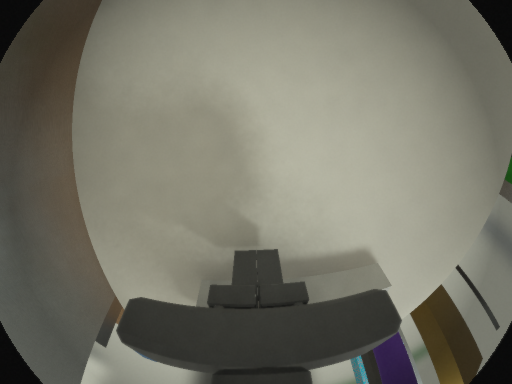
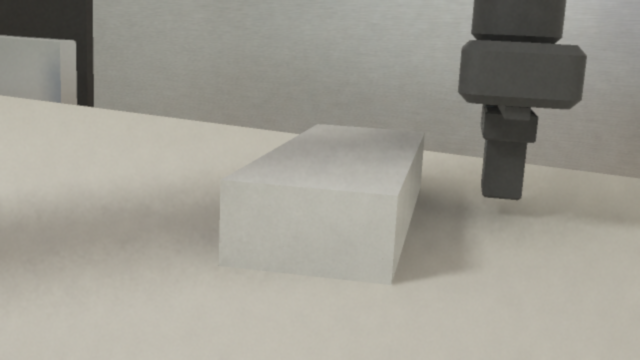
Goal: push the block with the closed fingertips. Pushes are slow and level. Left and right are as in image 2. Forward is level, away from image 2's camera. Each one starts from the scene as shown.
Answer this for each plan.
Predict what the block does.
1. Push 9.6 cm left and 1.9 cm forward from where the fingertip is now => It slides, and turns counterclockwise by about 35° (seen from above).
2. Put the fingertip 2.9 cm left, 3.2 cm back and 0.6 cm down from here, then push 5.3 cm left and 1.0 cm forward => It slides along with almost no turn.
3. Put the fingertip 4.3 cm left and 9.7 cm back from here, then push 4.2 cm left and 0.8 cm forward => It slides, and turns clockwise by about 15° (seen from above).
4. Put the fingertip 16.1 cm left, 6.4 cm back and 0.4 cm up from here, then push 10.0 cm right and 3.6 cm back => It slides, and turns counterclockwise by about 40° (seen from above).
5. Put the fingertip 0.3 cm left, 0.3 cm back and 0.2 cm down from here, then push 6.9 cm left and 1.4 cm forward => It slides, and turns counterclockwise by about 20° (seen from above).
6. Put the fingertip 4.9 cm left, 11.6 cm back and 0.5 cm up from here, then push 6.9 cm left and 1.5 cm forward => It slides, and turns clockwise by about 30° (seen from above).
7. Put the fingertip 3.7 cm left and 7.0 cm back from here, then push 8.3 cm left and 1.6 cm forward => It slides, and turns clockwise by about 40° (seen from above).
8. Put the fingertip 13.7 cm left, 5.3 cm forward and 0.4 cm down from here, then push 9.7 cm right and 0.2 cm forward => It slides, and turns clockwise by about 35° (seen from above).
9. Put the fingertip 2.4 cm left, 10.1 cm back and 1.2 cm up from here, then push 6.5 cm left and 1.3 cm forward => It slides, and turns clockwise by about 20° (seen from above).
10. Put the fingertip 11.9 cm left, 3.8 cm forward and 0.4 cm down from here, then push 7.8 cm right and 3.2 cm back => It slides, and turns clockwise by about 40° (seen from above).
